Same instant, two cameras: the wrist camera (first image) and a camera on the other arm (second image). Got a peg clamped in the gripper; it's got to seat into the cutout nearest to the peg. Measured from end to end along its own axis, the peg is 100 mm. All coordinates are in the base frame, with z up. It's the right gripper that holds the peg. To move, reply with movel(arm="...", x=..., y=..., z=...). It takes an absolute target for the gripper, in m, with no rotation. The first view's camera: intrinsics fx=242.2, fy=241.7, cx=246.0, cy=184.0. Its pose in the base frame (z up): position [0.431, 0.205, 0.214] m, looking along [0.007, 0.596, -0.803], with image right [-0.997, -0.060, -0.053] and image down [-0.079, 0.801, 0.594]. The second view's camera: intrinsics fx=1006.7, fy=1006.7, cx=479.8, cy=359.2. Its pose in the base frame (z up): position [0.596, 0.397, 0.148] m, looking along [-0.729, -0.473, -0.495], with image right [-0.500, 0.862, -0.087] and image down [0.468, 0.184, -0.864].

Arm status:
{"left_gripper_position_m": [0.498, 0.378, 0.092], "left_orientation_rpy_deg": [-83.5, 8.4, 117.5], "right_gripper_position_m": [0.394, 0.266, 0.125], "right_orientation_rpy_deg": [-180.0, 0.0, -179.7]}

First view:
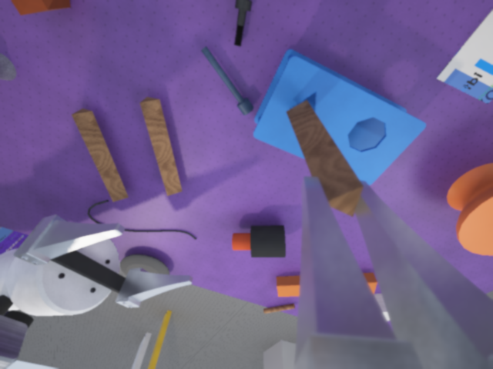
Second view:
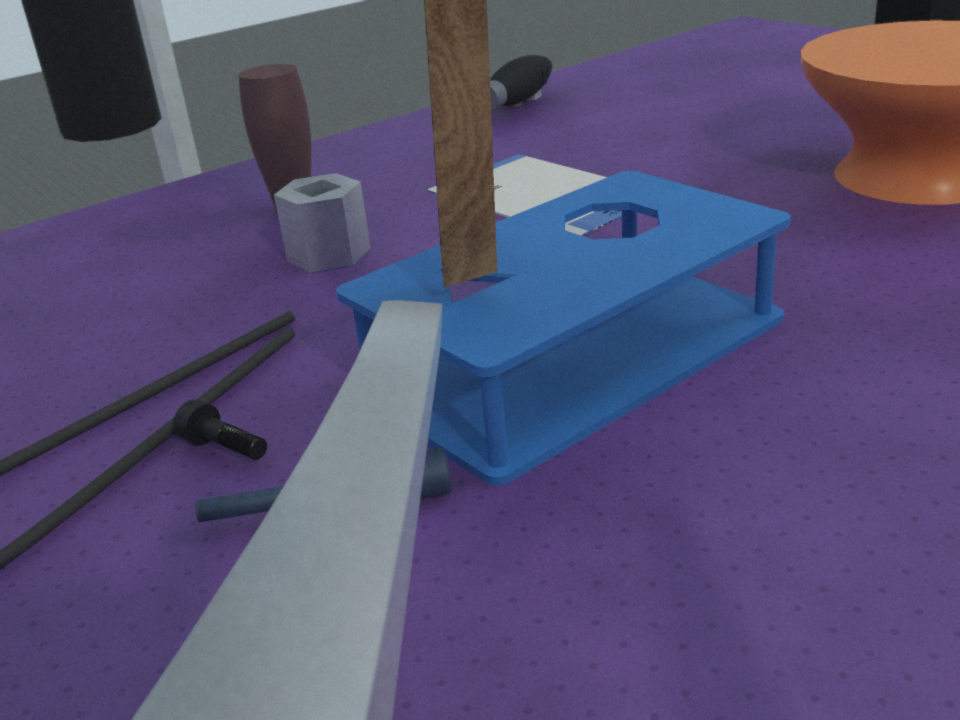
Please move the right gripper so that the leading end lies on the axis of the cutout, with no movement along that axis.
movel(arm="right", x=0.388, y=0.264, z=0.125)
